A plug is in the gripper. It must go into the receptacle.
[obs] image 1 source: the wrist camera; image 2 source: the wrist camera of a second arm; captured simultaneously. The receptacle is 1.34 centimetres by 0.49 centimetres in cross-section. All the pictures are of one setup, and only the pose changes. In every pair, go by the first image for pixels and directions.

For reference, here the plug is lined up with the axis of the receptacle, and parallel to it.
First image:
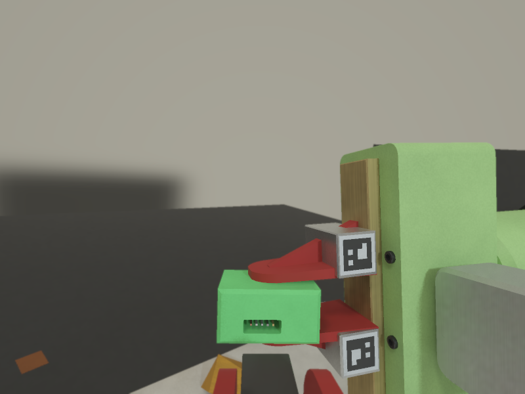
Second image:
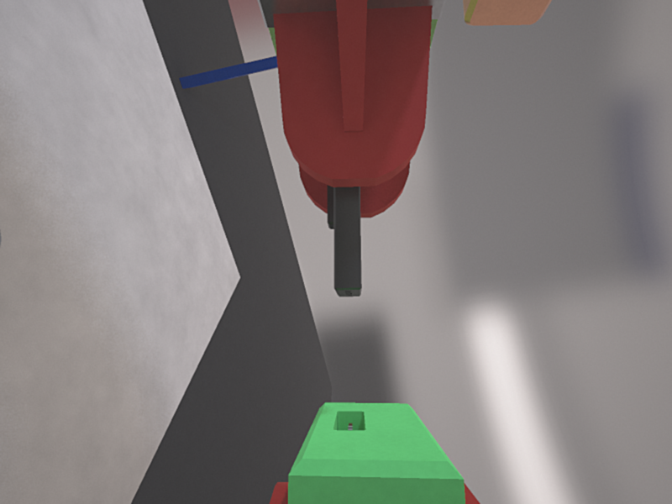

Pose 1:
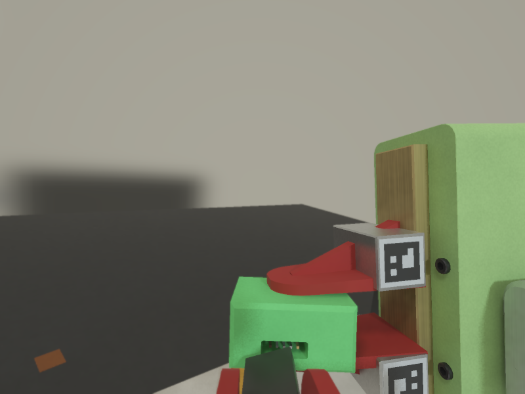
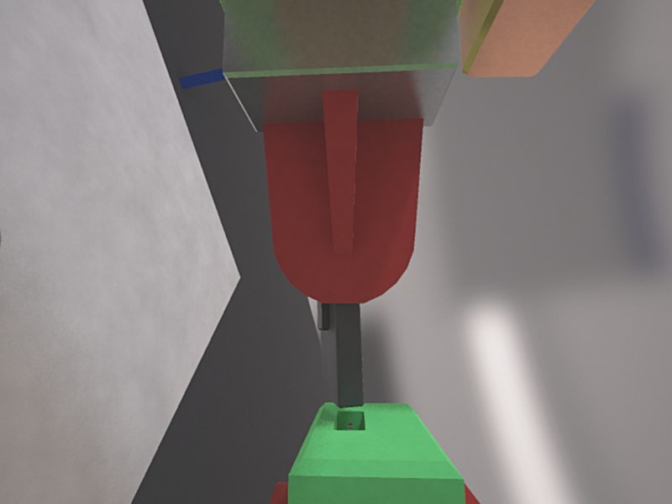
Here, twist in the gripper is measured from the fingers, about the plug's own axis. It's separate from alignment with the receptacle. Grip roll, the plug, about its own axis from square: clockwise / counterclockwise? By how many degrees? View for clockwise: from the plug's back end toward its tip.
Counterclockwise, 17 degrees
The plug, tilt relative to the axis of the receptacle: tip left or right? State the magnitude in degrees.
Left, 1 degree
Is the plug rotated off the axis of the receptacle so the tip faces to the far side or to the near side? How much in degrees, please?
Near side, 2 degrees
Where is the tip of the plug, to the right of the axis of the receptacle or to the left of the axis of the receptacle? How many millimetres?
Left, 4 mm
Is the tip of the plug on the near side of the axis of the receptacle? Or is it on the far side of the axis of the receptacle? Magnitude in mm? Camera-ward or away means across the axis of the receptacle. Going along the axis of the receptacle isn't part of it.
Far side, 1 mm
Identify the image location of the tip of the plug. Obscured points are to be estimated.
(269, 359)
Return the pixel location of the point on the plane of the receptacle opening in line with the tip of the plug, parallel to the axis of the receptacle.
(269, 354)
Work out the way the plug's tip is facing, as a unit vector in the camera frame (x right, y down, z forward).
[0.01, -0.05, 1.00]
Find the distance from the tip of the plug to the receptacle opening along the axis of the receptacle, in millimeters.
2 mm

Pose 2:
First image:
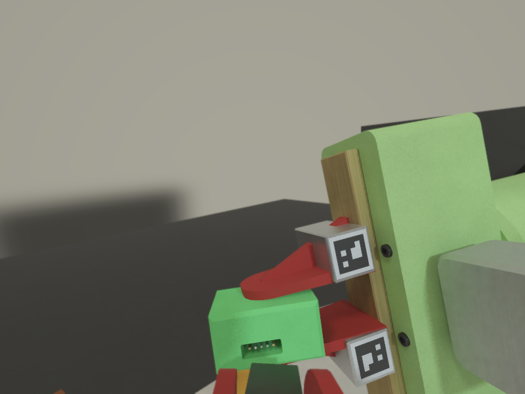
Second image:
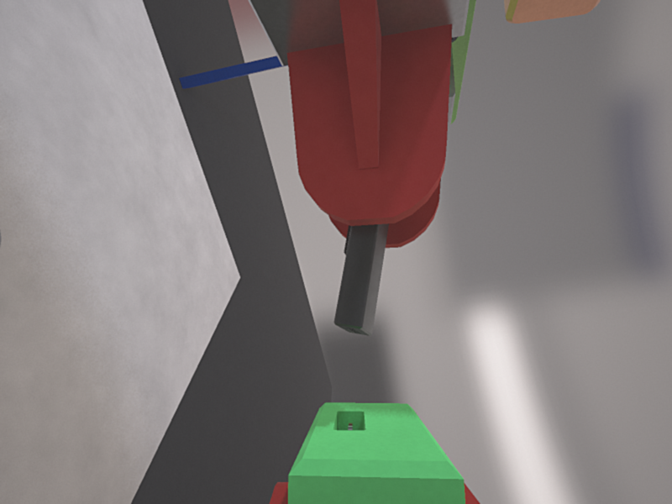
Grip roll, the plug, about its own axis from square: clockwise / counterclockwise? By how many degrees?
0 degrees
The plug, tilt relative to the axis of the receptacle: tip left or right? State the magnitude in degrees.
Right, 4 degrees
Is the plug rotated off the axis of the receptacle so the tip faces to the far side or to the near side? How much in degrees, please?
Far side, 10 degrees
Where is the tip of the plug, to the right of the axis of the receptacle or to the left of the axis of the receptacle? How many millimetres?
Right, 3 mm
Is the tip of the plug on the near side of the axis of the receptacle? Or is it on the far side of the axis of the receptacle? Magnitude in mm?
Near side, 1 mm
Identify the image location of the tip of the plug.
(274, 372)
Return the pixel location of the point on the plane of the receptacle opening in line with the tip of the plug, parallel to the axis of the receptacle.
(270, 345)
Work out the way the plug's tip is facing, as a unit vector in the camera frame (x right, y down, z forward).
[0.06, 0.15, 0.99]
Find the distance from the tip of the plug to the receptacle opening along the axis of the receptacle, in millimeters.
15 mm
